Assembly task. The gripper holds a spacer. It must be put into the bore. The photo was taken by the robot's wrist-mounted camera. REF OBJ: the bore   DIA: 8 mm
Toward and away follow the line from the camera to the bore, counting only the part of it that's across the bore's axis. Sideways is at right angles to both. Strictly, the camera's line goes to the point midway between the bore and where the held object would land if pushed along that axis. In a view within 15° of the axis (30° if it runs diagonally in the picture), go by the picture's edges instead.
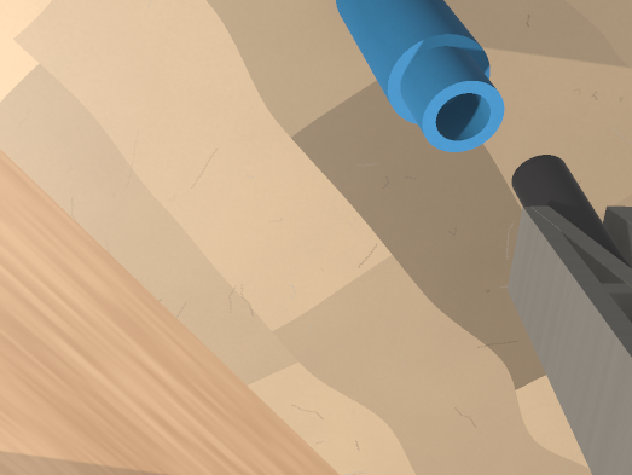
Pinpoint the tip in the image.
(539, 176)

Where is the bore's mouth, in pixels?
(463, 117)

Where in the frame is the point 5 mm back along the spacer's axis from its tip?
(551, 197)

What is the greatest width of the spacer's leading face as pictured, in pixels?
58

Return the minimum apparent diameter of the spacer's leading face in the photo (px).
40

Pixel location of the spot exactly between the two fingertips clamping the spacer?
(568, 248)

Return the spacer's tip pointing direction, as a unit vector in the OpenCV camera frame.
[0.02, -0.63, 0.78]

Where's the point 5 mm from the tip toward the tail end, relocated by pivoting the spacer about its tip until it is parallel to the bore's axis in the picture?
(552, 195)

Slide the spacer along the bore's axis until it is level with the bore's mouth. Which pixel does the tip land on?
(516, 145)

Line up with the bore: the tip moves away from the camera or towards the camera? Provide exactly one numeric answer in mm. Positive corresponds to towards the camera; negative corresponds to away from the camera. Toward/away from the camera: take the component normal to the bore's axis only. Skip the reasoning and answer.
9.6

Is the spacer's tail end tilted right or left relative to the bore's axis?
left

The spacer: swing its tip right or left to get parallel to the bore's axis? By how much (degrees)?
4° left
